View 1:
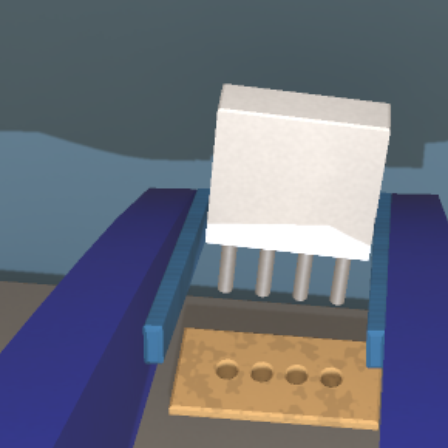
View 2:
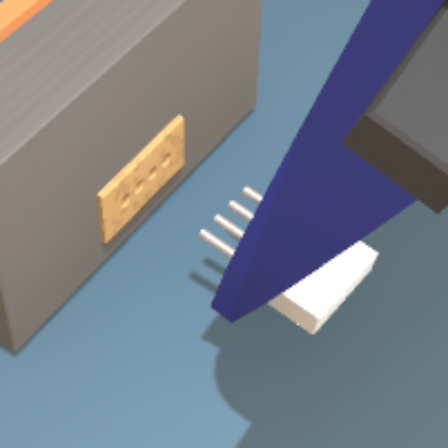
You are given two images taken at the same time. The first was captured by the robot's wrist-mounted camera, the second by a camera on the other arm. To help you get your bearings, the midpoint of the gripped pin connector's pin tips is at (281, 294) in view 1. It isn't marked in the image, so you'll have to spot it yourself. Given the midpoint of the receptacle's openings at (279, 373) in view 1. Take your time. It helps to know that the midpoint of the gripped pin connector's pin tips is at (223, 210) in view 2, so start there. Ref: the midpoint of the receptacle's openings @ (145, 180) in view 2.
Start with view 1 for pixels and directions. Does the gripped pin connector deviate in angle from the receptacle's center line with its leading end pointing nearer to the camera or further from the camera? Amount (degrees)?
7.9° nearer
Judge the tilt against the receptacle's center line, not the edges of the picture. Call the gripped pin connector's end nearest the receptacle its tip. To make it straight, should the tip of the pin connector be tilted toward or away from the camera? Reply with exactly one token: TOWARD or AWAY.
AWAY
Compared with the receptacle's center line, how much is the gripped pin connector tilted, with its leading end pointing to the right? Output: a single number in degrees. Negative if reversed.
-3.7
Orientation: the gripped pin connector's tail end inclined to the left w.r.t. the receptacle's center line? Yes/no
No
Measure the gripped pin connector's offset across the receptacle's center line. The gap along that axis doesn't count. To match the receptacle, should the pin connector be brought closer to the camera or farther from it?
Farther
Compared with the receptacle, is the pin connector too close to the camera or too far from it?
Too close
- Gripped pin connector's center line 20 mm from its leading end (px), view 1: (296, 176)
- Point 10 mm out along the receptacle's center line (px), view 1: (281, 329)
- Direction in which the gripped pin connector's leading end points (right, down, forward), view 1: [-0.15, 0.85, 0.50]
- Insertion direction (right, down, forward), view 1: [-0.09, 0.78, 0.62]
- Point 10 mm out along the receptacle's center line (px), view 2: (183, 198)
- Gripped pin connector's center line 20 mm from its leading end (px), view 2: (301, 263)
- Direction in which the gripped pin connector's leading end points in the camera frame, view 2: [-0.76, -0.55, 0.35]
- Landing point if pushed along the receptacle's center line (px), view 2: (145, 172)
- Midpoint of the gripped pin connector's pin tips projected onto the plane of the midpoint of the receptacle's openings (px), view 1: (277, 386)
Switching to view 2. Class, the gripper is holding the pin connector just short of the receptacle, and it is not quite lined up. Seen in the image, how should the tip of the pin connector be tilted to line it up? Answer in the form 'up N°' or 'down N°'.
down 7.6°
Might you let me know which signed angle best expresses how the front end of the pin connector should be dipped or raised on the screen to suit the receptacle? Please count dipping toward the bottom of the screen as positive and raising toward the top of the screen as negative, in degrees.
+7.6°
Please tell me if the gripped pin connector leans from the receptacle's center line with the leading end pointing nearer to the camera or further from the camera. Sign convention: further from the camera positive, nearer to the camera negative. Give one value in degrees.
-4.5
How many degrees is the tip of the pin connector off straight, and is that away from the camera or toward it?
4.5°, toward the camera
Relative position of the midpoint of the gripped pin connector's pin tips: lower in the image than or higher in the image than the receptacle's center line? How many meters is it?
0.002 m higher
